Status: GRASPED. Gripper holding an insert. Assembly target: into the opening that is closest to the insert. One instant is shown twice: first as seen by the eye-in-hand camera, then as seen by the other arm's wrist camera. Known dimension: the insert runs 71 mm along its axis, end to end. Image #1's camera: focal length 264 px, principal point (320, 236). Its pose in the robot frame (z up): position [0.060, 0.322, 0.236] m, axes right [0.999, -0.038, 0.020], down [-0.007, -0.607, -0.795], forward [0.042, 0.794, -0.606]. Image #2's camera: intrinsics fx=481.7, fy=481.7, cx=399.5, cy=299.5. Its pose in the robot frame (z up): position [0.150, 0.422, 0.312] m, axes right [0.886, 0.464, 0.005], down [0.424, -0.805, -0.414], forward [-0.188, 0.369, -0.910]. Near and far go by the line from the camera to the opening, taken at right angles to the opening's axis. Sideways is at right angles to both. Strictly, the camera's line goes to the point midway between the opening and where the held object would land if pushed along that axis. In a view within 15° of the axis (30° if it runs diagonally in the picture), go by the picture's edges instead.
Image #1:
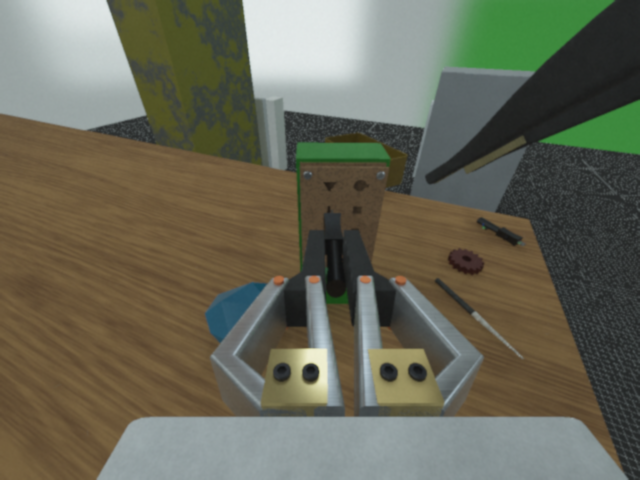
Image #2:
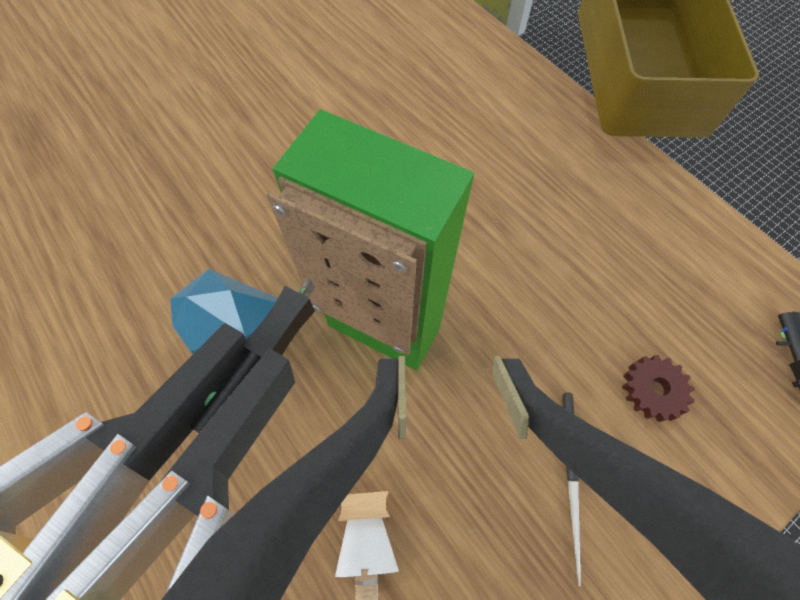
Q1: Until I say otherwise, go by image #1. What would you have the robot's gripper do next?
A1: Swing the insert's rear end 2° right, pivoting on its leading end. Move the insert 1.9 mm left and 5.0 mm to the far side. Then guide it straight in.

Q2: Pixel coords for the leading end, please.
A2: (331, 214)

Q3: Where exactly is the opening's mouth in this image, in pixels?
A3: (328, 210)

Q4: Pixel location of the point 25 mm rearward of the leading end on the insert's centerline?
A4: (333, 235)

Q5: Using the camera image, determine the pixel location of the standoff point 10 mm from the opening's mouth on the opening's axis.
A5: (329, 217)

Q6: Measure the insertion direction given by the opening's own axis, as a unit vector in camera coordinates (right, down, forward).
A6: [-0.04, -0.61, 0.79]

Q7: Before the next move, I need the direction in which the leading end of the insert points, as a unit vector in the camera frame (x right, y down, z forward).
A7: [0.00, -0.62, 0.79]

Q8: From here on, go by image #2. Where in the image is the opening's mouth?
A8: (327, 263)

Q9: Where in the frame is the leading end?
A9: (311, 283)

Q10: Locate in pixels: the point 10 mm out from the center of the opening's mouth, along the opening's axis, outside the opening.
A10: (315, 281)

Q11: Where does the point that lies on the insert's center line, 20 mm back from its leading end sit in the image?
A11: (283, 322)

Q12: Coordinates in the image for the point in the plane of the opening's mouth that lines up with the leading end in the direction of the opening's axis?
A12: (328, 258)

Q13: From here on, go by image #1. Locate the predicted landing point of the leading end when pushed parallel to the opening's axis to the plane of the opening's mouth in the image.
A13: (330, 204)
